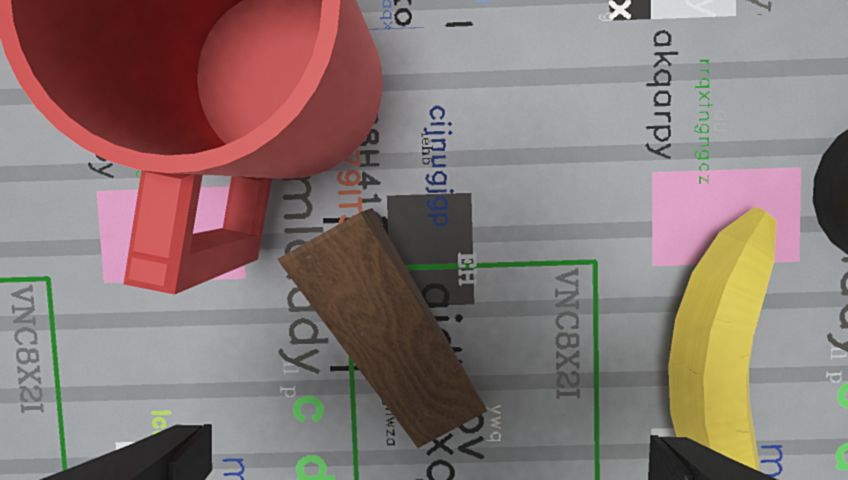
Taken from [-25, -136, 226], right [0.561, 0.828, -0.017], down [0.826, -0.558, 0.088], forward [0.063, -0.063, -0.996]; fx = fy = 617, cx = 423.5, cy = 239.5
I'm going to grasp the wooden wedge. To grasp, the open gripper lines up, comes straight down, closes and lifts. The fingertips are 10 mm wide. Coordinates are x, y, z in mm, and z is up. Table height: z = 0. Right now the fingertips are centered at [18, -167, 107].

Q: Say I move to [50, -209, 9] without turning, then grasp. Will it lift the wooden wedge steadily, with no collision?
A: No
